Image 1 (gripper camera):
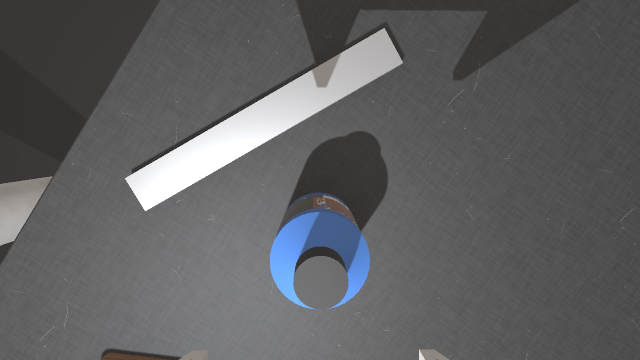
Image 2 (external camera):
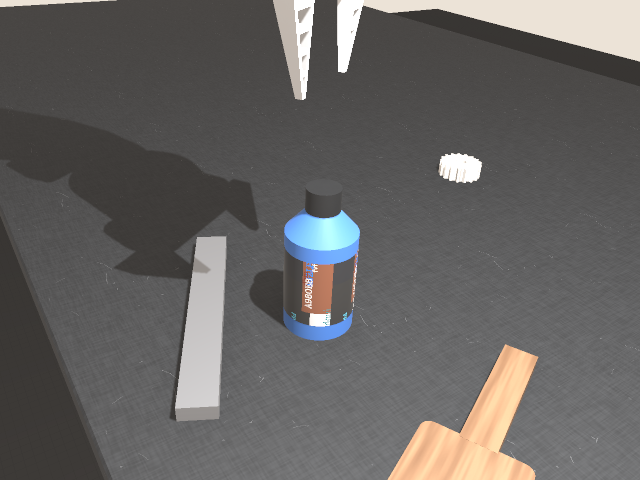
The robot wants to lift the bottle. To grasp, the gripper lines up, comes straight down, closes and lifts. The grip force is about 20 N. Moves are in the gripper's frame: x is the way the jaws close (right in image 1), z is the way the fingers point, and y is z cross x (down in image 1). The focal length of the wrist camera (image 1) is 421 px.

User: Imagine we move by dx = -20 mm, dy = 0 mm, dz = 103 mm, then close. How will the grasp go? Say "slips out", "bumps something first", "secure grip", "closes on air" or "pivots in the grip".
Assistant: bumps something first
